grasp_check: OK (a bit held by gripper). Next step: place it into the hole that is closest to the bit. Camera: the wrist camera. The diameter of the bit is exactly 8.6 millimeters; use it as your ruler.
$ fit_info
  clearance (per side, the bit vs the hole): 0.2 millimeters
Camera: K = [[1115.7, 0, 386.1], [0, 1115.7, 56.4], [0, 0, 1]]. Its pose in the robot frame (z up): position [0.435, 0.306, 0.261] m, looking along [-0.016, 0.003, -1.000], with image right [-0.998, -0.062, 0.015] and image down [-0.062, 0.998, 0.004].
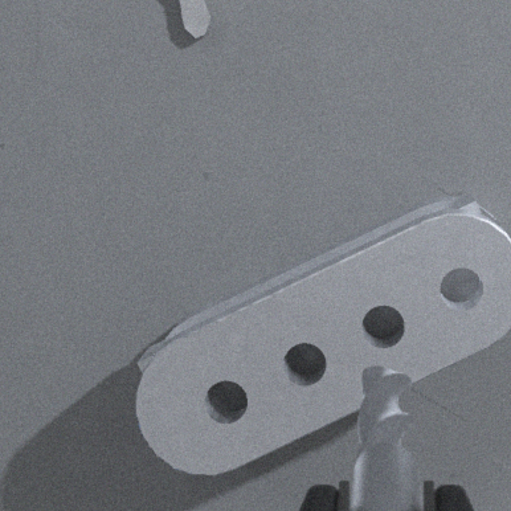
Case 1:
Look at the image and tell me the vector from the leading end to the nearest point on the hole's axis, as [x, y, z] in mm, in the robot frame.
[-0.1, 1.5, 0.0]

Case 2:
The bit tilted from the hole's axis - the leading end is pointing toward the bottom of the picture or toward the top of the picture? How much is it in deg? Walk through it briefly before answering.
Leading end at (386, 379)
50 mm back along its center line: (386, 488)
If it were straight, that would be at (392, 495)
The difference has a component of 7.4 px toward the top of the picture
At about 7.91 px/mm, that's 7.4 / 7.91 = 0.9 mm
Its rear end leans asin(0.9 / 50) = 1° that way, so its leading end points toward the bottom of the picture
Final answer: down, 1 degree

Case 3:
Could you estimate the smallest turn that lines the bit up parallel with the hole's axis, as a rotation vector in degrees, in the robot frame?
[-1, -1, 0]

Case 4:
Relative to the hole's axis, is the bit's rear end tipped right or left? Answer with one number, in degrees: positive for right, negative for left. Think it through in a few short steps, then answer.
Leading end at (386, 379)
50 mm back along its center line: (386, 488)
If it were straight, that would be at (392, 495)
The difference has a component of 6.1 px left
At about 7.92 px/mm, that's 6.1 / 7.92 = 0.8 mm
Its rear end leans asin(0.8 / 50) = 1° that way, so its leading end points right
Final answer: -1

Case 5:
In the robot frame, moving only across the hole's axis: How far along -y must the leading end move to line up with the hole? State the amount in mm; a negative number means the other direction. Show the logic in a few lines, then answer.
Move right ≈ 0.0 mm, along [-1.00, -0.06, 0.00]
Move toward the bottom of the picture ≈ 1.5 mm, along [-0.06, 1.00, 0.00]
y: 0.0 × -0.06 + 1.5 × 1.0 = 1.5 mm
Final answer: -1.5

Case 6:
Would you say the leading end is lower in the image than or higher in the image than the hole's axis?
higher

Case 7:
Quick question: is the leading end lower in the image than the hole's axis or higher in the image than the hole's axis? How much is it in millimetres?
higher, 1.5 mm

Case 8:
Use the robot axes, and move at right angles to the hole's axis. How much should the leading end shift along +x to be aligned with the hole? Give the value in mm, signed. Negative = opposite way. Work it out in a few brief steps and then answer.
Move right ≈ 0.0 mm, along [-1.00, -0.06, 0.00]
Move toward the bottom of the picture ≈ 1.5 mm, along [-0.06, 1.00, 0.00]
x: 0.0 × -1.0 + 1.5 × -0.06 = -0.1 mm
Final answer: -0.1

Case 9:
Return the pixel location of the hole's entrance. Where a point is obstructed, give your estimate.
(383, 326)

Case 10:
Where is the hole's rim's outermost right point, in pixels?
(404, 326)

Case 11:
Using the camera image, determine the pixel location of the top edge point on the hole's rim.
(383, 305)

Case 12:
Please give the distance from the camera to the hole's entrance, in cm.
24.0 cm

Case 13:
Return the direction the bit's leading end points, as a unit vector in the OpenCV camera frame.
[0.00, 0.01, 1.00]

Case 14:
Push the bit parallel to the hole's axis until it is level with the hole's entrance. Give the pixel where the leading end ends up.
(383, 319)
